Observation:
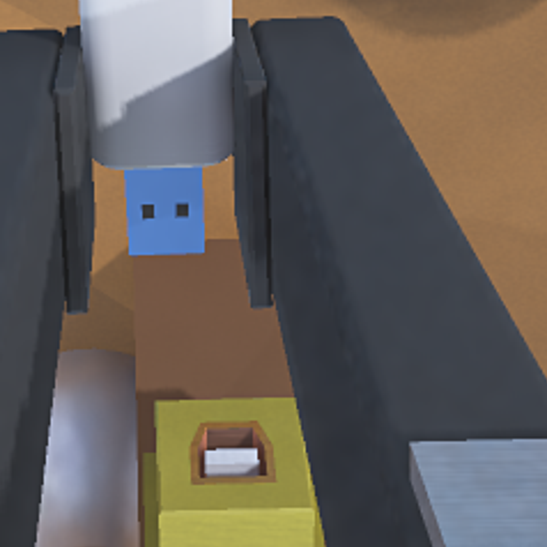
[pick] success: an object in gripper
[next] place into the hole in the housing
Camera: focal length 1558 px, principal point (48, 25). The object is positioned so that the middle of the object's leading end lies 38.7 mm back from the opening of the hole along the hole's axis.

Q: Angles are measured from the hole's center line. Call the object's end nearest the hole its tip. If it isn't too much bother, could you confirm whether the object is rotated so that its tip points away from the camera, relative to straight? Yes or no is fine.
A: No
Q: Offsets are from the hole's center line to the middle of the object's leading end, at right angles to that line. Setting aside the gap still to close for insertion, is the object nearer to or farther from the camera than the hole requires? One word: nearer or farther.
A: nearer
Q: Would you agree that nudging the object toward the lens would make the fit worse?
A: Yes
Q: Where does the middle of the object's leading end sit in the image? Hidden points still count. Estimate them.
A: (166, 236)
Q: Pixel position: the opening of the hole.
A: (231, 452)
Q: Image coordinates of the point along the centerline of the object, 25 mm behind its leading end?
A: (156, 30)
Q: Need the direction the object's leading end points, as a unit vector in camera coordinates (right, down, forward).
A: [0.07, 0.89, 0.45]
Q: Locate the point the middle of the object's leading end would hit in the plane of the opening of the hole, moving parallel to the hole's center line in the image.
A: (176, 469)
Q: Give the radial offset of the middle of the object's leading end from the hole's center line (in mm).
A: 7 mm
